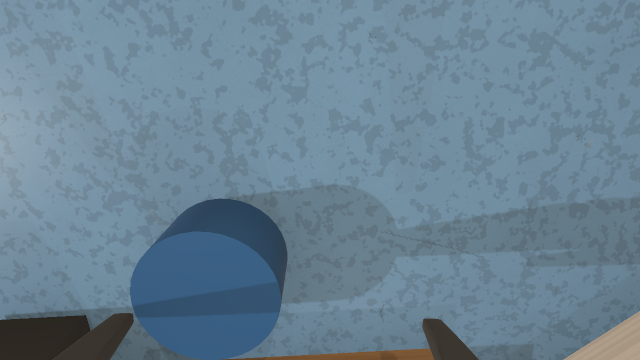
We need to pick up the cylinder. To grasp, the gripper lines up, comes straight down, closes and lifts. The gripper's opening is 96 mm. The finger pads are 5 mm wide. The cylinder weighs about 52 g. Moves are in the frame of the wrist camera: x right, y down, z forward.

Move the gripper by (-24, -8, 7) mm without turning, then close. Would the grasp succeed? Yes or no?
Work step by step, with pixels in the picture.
Open fingertips: (73, 286) and (348, 292)
Their height above the table: 23 mm
Way in: clear.
The fingers overlap it by 7 mm from their tips.
Width at the pads: 49 mm
Once gripped, the pads press on it head-on.
Weight: about 52 g
Center of mass: (217, 275), 1 mm horizontally from the middle of where it's gripped
The pads can hold that.
Answer: Yes

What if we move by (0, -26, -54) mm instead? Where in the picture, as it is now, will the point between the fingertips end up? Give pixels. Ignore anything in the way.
(246, 295)

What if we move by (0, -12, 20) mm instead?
(285, 268)

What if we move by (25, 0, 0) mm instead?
(354, 320)
